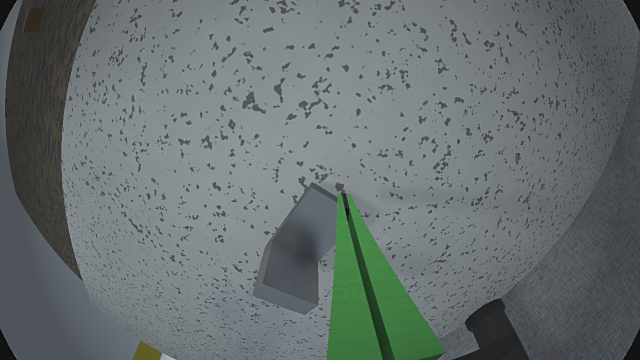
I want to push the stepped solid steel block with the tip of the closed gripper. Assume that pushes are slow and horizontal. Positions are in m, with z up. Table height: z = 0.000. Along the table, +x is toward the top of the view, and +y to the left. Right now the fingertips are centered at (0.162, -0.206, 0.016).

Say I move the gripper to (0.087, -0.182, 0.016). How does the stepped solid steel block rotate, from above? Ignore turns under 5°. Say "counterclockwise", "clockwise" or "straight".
clockwise
